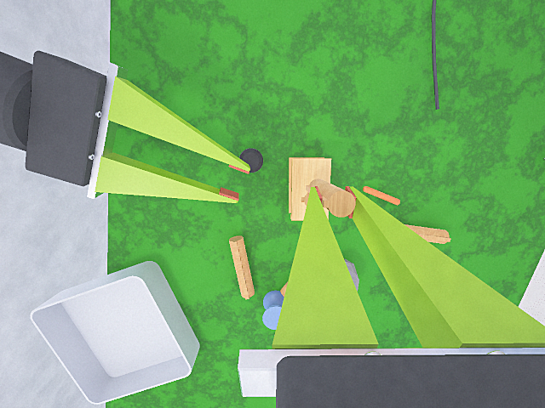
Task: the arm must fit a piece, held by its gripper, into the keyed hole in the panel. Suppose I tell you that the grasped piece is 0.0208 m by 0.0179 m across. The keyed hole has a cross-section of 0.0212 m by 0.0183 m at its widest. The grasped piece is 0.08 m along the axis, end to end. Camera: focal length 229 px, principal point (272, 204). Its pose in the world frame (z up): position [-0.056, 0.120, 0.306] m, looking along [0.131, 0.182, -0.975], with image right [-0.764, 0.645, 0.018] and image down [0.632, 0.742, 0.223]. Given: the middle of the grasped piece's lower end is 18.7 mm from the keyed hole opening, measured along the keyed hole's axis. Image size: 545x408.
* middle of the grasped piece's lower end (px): (317, 187)
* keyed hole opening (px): (312, 199)
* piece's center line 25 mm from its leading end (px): (323, 191)
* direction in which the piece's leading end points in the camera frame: [-0.01, -0.21, 0.98]
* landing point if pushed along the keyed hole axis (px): (314, 184)
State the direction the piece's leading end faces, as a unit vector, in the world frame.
[0.00, 0.02, -1.00]
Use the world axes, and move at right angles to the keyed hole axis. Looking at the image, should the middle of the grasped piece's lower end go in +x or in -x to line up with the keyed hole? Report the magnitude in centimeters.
1.09 cm +x
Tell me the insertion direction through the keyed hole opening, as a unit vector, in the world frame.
[0.00, 0.00, -1.00]
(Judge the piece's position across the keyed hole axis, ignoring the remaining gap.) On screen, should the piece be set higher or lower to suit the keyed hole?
lower
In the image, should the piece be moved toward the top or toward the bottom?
Bottom
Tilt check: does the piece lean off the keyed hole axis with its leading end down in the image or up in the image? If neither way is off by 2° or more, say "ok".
ok
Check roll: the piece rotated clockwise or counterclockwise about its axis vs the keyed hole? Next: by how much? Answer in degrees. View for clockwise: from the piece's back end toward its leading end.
0°
